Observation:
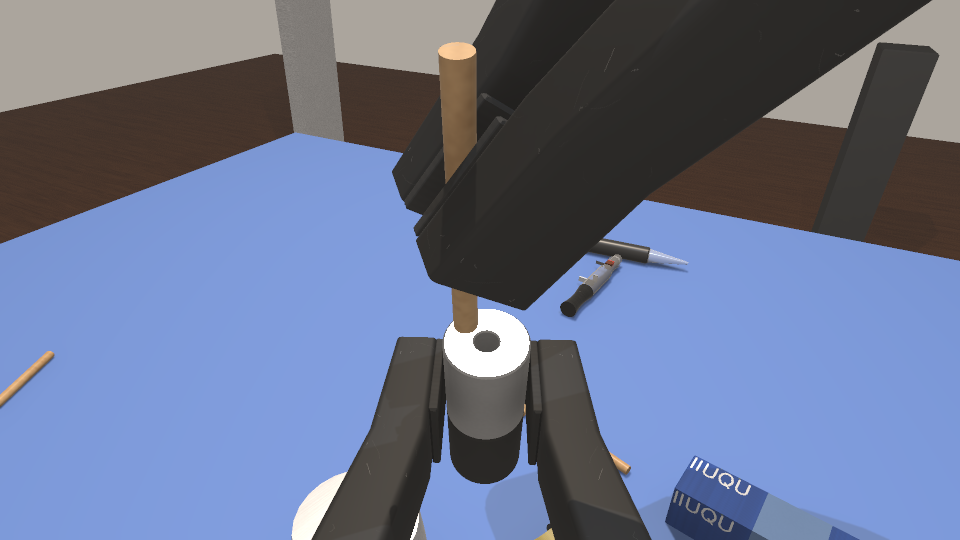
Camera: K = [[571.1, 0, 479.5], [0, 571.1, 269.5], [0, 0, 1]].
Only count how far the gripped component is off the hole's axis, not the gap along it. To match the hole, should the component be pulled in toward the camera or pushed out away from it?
Pushed out
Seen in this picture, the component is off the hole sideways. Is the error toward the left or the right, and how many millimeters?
Toward the left, 4 mm
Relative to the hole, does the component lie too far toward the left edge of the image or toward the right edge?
It lies too far toward the left edge.
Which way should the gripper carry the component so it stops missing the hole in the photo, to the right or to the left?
It should carry it to the right.
